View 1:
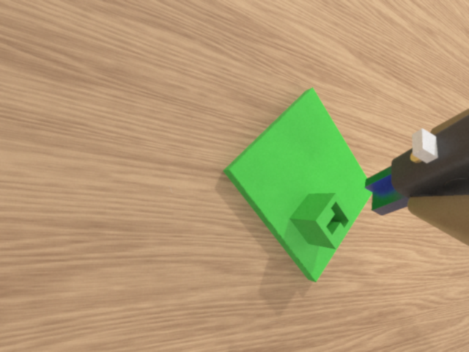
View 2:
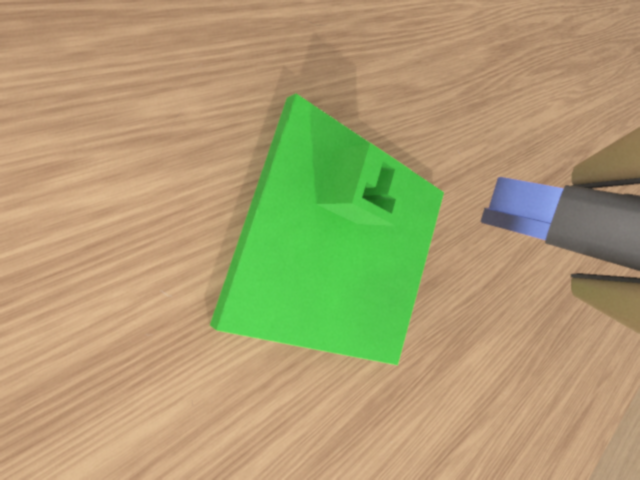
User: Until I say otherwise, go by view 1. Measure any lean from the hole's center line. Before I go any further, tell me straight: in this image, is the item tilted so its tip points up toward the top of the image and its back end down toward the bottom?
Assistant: No
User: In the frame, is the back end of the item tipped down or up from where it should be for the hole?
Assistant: up
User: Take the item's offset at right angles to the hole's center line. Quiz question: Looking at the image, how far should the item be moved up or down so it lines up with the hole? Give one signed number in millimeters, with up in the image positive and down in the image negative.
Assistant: -10.5 mm
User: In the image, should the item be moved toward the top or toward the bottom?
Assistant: Bottom
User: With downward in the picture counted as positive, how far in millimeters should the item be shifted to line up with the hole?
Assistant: +10.5 mm
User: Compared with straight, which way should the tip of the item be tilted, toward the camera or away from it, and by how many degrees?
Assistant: Toward the camera, 8°
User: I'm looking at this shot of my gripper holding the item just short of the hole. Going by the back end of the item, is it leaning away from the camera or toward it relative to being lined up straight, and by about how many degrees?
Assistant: Toward the camera, 8°
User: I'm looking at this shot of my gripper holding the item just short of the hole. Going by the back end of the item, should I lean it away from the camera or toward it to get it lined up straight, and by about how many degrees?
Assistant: Away from the camera, 8°
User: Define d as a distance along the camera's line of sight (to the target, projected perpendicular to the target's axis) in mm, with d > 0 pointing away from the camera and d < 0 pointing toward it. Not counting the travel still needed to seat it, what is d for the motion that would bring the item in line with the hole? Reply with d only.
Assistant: 11.2
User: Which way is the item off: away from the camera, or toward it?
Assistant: toward
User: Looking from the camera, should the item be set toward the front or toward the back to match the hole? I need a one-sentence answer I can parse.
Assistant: It should be set toward the back.
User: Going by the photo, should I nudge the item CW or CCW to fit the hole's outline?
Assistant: Nudge it 19° CW.
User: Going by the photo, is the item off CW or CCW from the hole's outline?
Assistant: It's off 19° CCW.
